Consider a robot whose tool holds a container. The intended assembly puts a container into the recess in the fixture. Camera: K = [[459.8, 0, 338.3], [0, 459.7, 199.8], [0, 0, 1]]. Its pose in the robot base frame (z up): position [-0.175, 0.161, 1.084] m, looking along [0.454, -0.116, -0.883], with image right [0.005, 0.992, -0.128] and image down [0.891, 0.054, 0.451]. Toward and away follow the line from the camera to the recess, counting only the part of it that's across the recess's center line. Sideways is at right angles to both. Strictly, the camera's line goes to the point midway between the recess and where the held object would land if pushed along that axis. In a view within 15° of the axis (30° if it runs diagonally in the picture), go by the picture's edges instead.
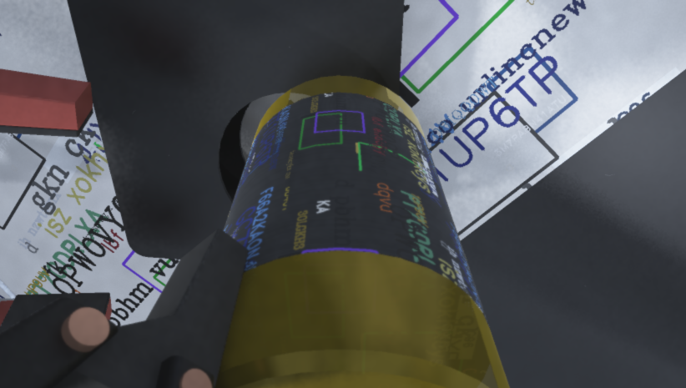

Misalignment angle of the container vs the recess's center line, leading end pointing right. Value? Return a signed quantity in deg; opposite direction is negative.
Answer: -10
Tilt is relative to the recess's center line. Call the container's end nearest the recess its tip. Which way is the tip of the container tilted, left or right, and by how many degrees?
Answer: Left, 10 degrees
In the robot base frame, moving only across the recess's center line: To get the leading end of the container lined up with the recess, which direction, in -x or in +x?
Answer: +x
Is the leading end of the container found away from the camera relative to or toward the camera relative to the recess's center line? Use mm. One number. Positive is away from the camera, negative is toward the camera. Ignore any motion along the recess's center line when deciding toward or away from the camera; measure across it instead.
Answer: -23.4
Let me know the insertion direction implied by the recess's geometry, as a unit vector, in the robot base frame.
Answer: [0.00, 0.00, -1.00]
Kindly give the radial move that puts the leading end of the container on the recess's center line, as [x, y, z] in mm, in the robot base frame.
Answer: [15.7, -22.4, 0.0]
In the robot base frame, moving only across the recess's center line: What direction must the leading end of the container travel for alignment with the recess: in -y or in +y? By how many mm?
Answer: 22.4 mm -y
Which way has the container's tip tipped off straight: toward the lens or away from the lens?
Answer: Toward the lens, by 4°.
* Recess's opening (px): (294, 171)
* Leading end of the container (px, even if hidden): (339, 156)
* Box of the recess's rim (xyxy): [217, 93, 373, 239]
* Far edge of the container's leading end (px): (310, 215)
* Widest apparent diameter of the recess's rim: 160 px
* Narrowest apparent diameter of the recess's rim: 142 px
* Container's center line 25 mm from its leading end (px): (339, 193)
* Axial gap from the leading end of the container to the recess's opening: 19.3 mm
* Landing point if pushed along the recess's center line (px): (345, 139)
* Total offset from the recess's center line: 27.4 mm
